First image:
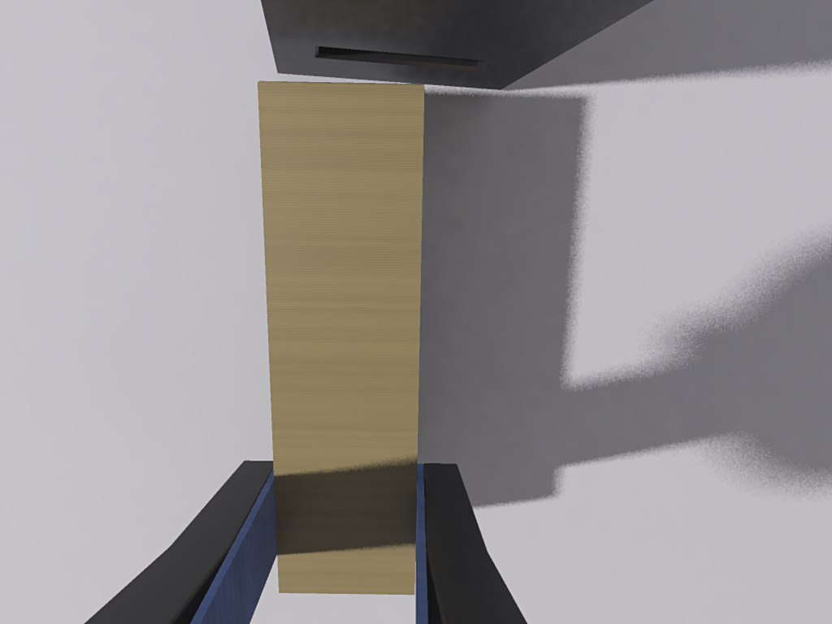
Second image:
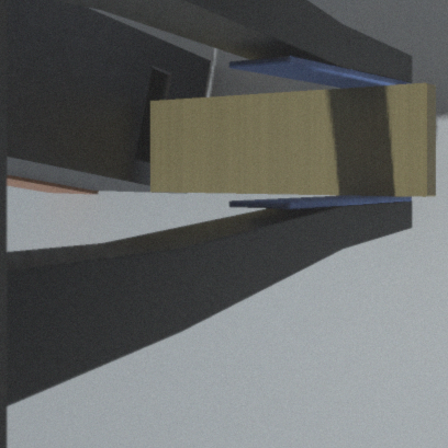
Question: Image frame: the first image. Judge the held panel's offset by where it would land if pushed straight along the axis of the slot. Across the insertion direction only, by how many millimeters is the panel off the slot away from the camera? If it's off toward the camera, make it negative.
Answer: -1 mm
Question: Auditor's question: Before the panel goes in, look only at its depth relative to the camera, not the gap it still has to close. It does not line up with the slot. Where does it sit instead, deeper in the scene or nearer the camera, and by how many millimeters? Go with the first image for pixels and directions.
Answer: Nearer the camera, 1 mm
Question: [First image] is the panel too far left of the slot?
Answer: yes
